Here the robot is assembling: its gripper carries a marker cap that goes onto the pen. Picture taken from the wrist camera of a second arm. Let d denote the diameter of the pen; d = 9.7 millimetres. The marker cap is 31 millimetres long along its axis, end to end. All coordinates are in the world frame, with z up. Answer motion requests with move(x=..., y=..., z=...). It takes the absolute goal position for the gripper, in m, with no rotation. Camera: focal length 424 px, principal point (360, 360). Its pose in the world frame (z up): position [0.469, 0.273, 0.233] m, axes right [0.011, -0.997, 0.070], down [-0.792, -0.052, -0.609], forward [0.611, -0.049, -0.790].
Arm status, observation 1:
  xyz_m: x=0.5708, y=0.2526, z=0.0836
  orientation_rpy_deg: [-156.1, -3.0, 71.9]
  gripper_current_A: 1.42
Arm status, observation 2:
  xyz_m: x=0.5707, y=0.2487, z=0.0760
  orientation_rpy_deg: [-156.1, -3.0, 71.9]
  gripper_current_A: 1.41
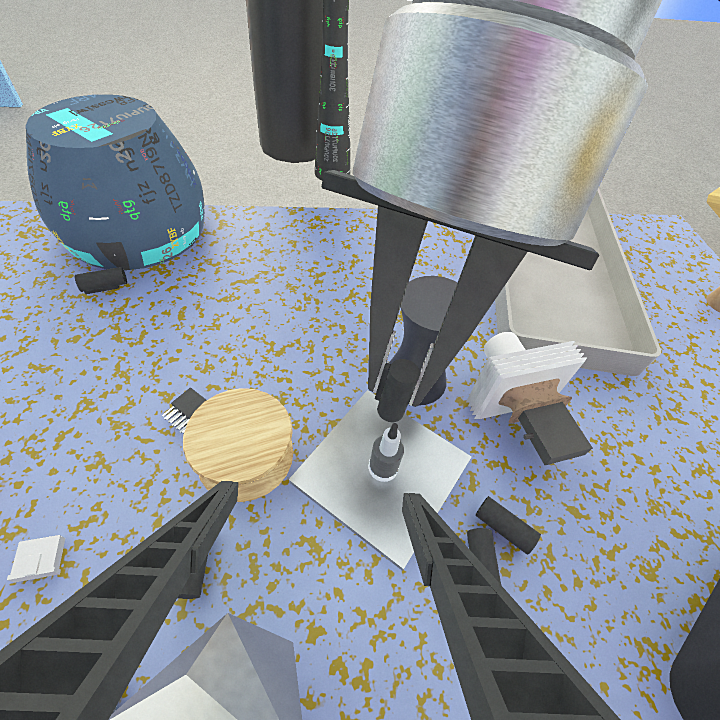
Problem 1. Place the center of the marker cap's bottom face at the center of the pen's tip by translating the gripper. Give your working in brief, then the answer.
Now at x=0.5707, y=0.2487, z=0.0760
Move by x=-0.0030, y=-0.0031, z=-0.0086
x: 0.5707 - 0.0030 = 0.5677
y: 0.2487 - 0.0031 = 0.2456
z: 0.0760 - 0.0086 = 0.0674
=> move(x=0.5677, y=0.2456, z=0.0674)
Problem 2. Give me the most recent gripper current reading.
1.41 A
